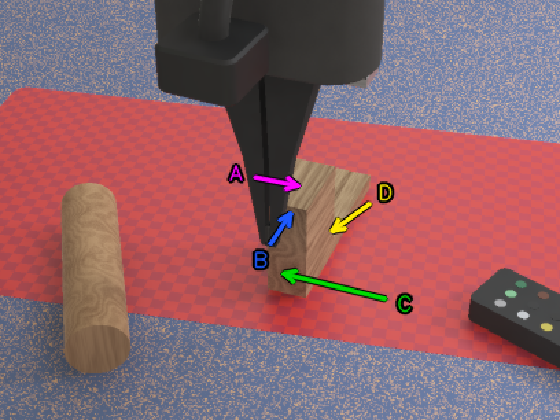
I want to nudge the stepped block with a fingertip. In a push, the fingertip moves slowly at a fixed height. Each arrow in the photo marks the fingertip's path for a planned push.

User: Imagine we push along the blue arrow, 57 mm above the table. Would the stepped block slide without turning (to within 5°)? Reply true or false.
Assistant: true
